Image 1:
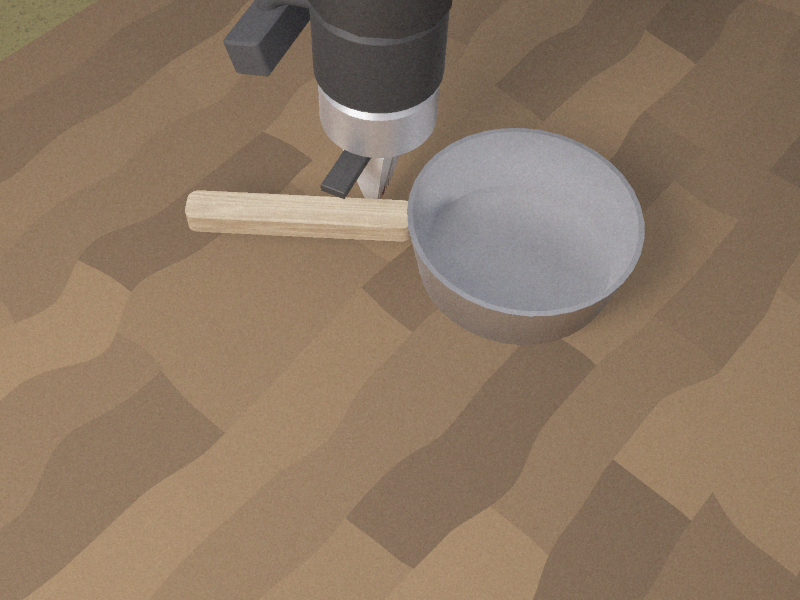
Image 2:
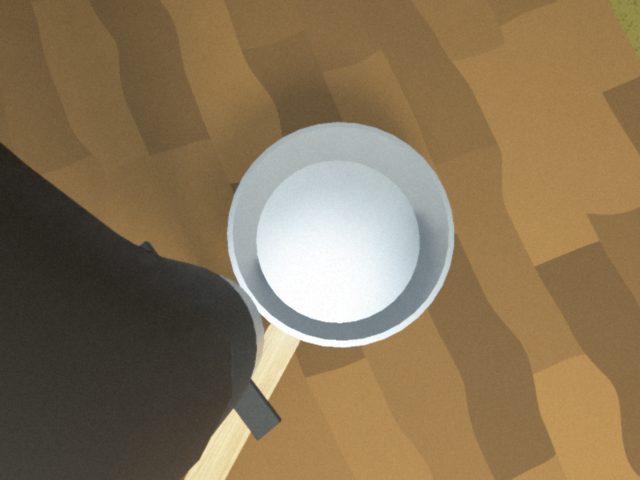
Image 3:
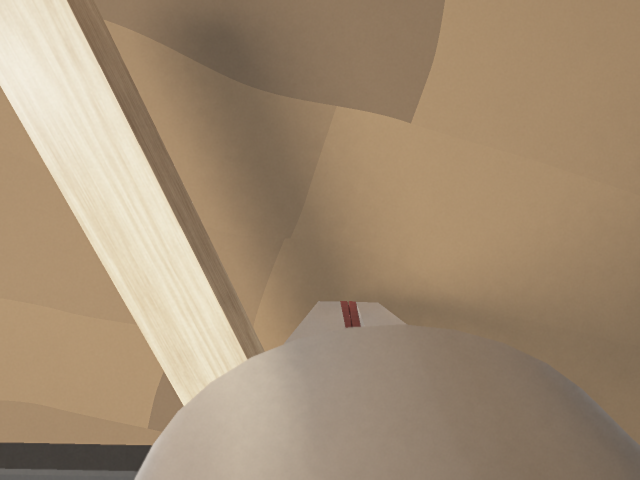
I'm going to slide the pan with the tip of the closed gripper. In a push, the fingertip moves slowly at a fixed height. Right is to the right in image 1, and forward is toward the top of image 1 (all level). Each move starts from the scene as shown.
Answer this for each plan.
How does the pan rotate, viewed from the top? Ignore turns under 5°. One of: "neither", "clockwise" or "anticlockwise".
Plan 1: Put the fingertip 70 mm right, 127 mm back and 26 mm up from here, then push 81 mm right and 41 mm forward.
anticlockwise
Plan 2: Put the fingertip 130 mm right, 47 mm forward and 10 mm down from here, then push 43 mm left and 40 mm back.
anticlockwise
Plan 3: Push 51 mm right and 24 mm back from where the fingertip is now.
neither
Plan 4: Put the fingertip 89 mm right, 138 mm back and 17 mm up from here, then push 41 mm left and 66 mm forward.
clockwise
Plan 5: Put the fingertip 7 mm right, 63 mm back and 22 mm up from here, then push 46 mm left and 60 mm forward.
clockwise
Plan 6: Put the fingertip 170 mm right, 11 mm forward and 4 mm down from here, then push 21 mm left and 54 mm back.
clockwise
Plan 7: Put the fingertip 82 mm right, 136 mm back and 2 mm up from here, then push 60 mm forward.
neither
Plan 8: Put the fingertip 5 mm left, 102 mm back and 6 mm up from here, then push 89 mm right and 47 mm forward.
anticlockwise
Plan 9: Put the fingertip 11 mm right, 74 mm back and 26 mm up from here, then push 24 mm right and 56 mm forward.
clockwise
